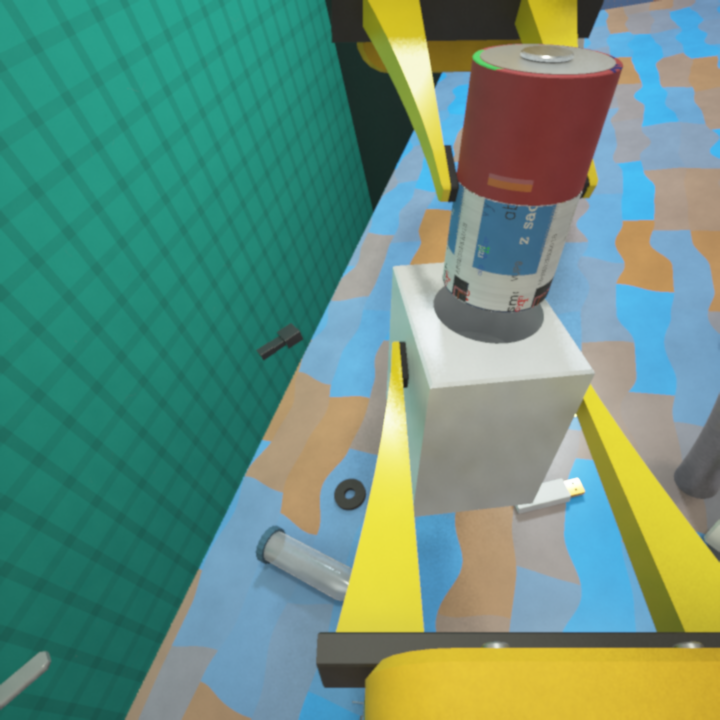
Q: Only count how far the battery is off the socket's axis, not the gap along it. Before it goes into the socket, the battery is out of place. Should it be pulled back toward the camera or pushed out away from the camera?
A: Pulled back
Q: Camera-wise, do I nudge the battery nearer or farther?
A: nearer
